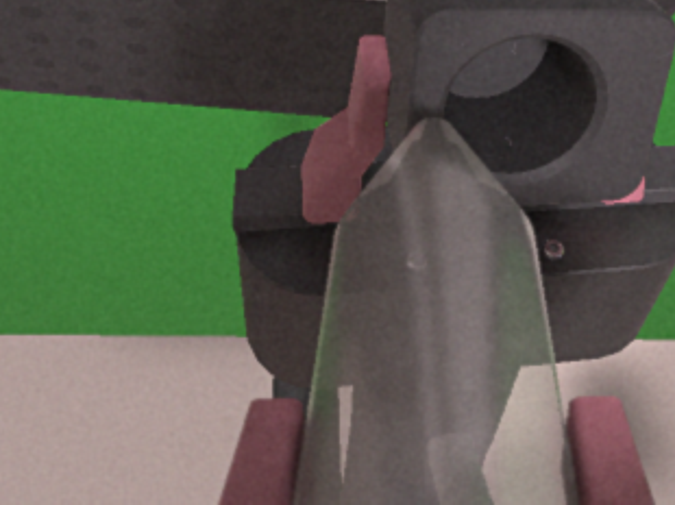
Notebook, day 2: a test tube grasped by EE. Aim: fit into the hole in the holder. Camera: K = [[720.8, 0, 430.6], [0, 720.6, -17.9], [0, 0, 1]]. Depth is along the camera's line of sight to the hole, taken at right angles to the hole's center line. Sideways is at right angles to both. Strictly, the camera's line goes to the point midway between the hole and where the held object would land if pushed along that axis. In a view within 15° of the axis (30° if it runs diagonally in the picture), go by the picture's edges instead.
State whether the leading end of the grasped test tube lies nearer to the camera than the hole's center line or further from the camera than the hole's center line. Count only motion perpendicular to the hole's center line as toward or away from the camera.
Nearer
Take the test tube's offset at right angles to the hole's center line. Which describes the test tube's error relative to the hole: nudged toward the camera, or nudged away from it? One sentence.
It's nudged toward the camera.
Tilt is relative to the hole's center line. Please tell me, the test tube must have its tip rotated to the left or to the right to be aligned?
To the left.
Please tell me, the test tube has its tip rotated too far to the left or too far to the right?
Too far to the right.
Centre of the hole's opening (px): [523, 113]
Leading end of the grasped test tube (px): [433, 134]
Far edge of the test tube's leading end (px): [440, 149]
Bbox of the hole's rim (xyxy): [445, 42, 599, 178]
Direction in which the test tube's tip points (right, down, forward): [0.00, -0.46, 0.89]
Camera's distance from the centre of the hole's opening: 13.8 cm
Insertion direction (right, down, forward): [-0.18, -0.39, 0.91]
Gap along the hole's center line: 0.006 m
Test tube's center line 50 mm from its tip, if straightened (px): [512, 390]
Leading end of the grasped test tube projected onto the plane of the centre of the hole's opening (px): [428, 116]
